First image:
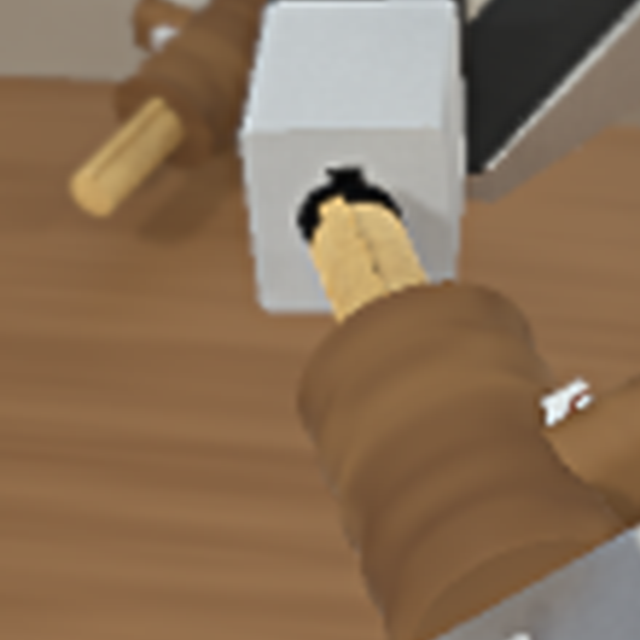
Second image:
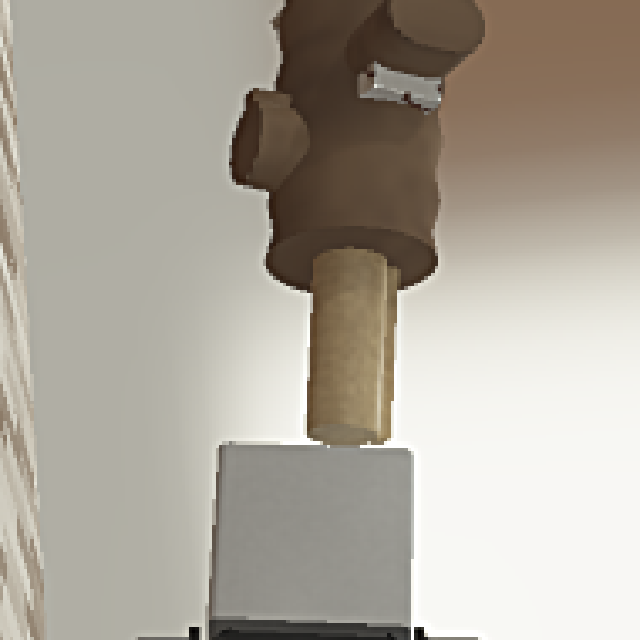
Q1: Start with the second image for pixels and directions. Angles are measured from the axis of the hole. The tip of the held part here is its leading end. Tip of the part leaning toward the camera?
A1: No

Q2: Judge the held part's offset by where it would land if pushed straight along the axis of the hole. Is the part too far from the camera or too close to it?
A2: Too close to the camera, by 0.8 mm.

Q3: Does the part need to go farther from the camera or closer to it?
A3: Farther from the camera, by 0.8 mm.

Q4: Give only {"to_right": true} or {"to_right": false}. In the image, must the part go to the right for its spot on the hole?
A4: {"to_right": false}
